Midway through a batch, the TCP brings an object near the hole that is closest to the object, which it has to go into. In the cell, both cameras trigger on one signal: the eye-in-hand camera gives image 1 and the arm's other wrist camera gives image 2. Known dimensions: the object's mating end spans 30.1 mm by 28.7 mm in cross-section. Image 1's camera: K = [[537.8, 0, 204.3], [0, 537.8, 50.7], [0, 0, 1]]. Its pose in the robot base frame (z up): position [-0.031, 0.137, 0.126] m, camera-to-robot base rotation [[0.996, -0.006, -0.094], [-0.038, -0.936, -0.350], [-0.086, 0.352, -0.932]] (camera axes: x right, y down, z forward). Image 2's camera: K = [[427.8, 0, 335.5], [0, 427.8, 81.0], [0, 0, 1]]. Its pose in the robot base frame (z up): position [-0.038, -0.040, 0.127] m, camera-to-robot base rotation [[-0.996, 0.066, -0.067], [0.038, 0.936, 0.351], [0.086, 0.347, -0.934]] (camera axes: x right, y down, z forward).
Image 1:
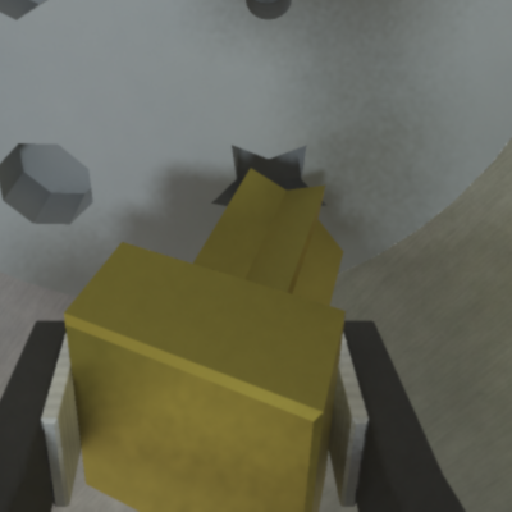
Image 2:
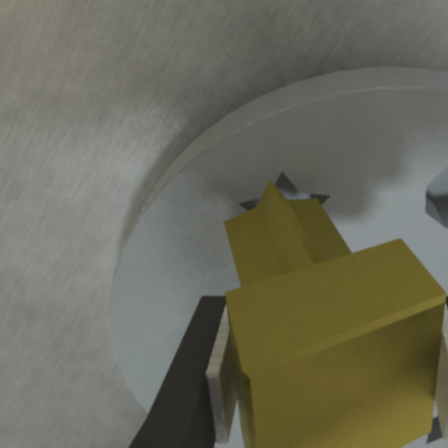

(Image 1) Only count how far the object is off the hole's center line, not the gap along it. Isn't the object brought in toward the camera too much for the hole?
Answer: No
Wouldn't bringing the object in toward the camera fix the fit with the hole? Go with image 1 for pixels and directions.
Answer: Yes
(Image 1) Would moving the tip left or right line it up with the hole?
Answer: left
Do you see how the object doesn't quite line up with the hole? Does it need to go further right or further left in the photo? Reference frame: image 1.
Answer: It needs to go further left.
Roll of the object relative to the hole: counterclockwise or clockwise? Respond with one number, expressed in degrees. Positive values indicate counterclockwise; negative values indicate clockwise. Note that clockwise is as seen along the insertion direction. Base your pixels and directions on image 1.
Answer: -2
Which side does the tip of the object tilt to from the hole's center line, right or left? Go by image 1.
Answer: right
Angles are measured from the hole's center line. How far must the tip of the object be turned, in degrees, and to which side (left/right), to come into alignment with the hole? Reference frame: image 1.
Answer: 18 degrees, left
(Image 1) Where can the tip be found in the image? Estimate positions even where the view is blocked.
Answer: (285, 216)
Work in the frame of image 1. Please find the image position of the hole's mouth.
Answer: (268, 188)
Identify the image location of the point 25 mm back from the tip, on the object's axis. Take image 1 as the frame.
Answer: (255, 286)
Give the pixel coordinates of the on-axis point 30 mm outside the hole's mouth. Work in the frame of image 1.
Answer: (272, 271)
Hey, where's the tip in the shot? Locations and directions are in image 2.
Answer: (272, 220)
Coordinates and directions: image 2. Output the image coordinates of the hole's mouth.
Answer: (286, 211)
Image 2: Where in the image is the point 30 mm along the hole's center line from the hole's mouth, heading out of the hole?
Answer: (283, 281)
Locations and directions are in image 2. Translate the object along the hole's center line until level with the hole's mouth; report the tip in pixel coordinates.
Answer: (273, 205)
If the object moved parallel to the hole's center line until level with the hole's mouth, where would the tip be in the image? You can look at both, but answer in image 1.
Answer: (284, 198)
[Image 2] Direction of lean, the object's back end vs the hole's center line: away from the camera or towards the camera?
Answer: towards
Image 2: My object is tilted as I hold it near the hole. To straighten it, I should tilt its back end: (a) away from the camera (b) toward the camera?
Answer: a
